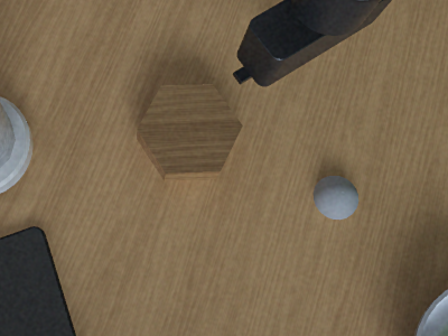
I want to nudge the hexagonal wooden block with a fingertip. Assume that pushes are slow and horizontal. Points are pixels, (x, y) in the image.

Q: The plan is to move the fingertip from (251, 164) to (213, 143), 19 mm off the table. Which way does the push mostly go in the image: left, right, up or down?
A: left

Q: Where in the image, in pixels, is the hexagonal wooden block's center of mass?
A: (188, 132)

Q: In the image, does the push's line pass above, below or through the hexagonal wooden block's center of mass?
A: Through it

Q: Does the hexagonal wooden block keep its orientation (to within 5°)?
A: Yes
